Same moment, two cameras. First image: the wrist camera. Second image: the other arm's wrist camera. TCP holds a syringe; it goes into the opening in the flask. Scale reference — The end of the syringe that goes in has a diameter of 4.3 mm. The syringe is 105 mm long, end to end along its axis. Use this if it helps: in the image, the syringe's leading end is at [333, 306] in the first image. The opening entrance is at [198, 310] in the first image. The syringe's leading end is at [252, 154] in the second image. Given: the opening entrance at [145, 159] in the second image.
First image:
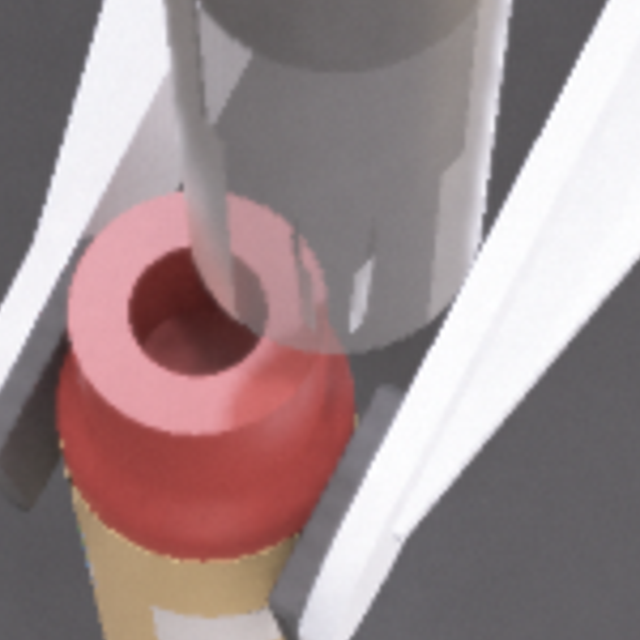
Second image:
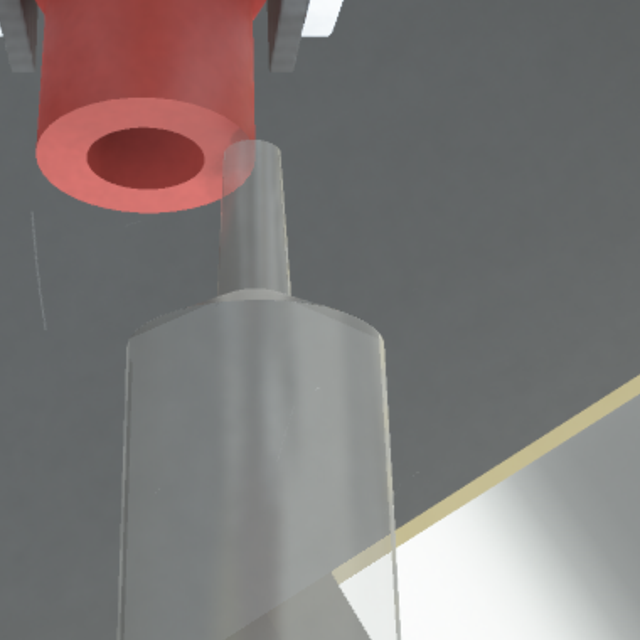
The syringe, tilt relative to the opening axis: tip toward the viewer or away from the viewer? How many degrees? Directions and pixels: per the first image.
Away, 0.3°
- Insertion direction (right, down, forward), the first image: [-0.01, 0.34, 0.94]
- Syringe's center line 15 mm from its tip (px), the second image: [255, 386]
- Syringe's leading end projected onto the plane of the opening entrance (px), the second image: [251, 134]
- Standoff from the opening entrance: 1.4 mm

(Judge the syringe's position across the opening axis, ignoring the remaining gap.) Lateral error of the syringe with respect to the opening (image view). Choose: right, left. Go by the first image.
Right

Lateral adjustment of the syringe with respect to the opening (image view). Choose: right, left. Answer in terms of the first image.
Left
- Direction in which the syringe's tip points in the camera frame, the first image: [0.00, 0.34, 0.94]
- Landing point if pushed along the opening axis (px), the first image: [333, 315]
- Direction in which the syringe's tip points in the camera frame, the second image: [0.02, -0.92, 0.40]
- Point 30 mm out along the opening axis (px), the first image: [177, 76]

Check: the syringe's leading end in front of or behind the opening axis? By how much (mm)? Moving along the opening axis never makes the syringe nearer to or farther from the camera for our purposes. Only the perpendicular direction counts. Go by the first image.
In front, 0.5 mm

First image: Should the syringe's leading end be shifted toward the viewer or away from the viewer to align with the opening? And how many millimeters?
Away, 0.5 mm
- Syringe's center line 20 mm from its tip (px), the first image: [334, 159]
